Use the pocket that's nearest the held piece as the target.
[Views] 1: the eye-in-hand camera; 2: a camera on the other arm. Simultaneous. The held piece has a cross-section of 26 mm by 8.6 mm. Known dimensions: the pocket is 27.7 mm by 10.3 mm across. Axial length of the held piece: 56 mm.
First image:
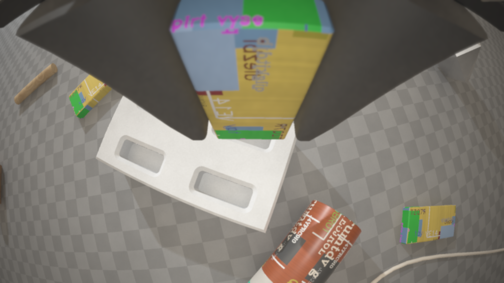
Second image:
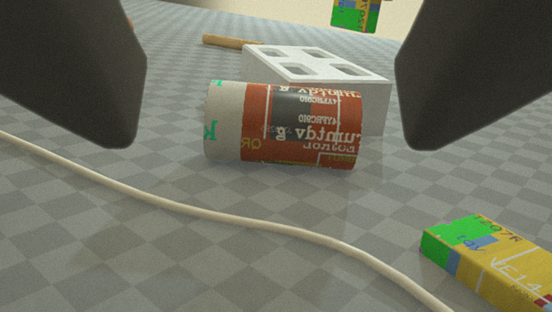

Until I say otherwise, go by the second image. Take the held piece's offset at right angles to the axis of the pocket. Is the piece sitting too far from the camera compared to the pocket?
No
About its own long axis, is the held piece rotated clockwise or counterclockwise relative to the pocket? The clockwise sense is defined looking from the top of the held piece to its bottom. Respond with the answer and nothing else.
counterclockwise
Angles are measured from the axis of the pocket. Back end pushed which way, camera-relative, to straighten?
Toward the camera.
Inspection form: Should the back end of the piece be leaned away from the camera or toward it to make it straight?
The back end should be leaned 1.9° toward the camera.
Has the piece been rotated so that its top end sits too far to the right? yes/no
yes
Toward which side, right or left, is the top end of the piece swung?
right
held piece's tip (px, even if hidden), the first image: (251,129)
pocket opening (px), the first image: (244,130)
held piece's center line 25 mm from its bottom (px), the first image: (251,98)
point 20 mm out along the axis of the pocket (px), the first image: (242,115)
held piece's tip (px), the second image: (351,29)
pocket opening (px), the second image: (349,69)
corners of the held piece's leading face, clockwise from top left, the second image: (330,26), (340,26), (373,33), (364,33)
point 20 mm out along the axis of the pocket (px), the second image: (354,32)
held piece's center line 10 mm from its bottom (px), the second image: (355,9)
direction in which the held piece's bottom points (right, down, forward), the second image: [-0.12, 0.93, 0.35]
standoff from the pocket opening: 21.7 mm
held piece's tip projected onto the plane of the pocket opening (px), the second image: (345,71)
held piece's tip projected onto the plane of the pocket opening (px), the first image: (251,142)
